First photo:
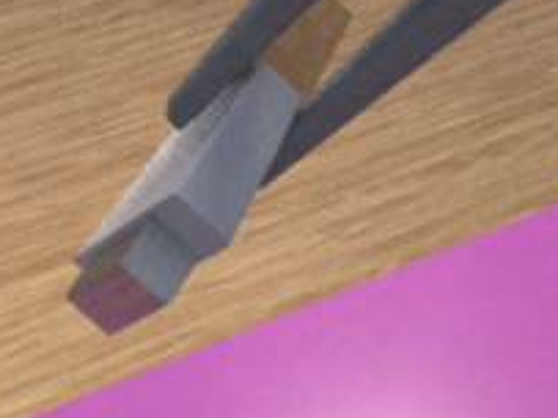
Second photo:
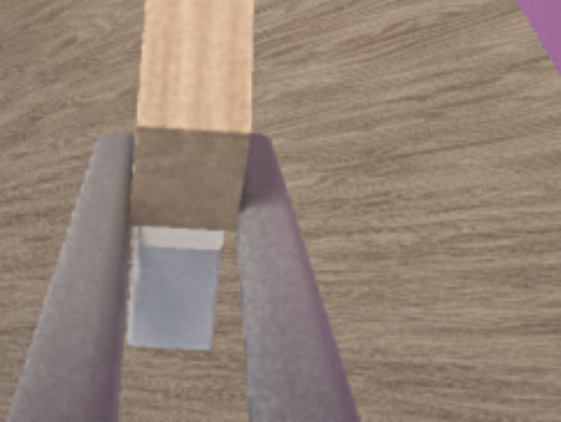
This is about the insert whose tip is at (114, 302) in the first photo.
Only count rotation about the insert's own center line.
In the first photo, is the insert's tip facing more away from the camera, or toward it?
toward
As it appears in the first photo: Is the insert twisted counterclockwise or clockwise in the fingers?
counterclockwise
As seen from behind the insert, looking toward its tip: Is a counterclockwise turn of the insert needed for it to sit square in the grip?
yes
